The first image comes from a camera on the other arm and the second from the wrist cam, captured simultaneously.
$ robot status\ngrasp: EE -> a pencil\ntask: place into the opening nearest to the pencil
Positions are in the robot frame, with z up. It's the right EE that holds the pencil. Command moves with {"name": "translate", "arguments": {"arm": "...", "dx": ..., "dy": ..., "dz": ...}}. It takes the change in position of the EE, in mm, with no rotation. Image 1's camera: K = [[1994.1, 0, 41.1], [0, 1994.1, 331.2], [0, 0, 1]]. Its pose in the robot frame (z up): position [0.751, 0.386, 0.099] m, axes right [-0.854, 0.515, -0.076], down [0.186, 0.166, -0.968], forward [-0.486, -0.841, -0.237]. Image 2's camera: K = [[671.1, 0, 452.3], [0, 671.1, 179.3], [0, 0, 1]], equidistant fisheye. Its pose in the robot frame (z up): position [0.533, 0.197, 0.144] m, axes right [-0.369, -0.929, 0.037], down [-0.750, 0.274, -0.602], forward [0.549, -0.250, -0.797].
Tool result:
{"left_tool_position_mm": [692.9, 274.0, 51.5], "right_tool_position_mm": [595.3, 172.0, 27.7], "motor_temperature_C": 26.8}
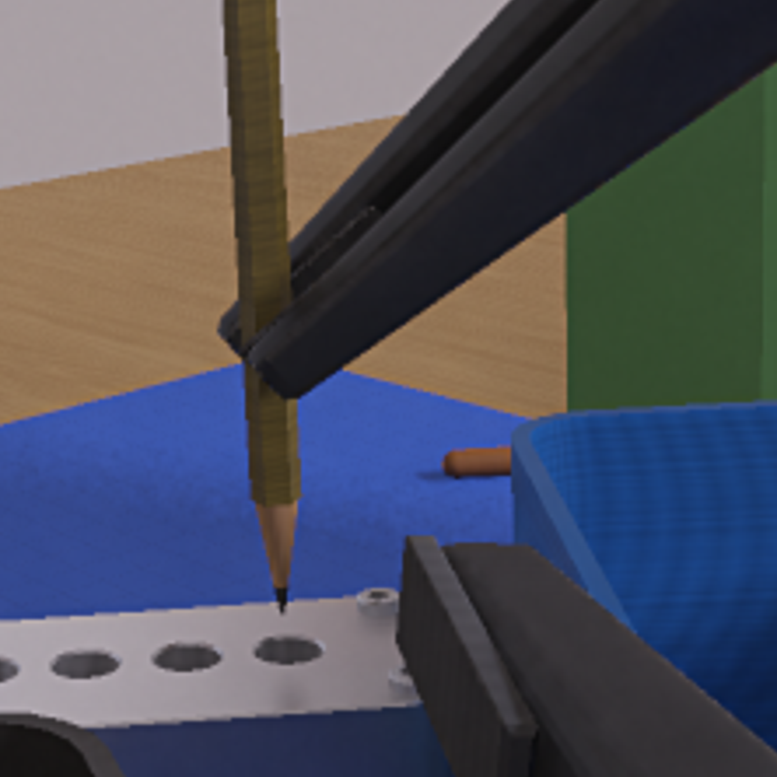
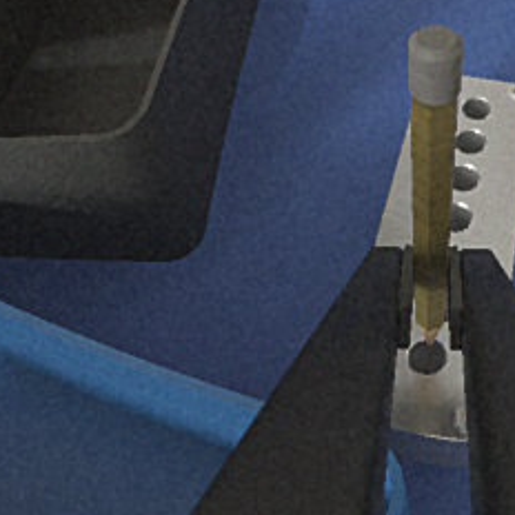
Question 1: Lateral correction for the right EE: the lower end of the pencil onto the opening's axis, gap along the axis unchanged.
{"name": "translate", "arguments": {"arm": "right", "dx": -0.1, "dy": 0.9, "dz": 0.0}}
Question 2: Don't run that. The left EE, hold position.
{"name": "translate", "arguments": {"arm": "left", "dx": 0.0, "dy": 0.0, "dz": 0.0}}
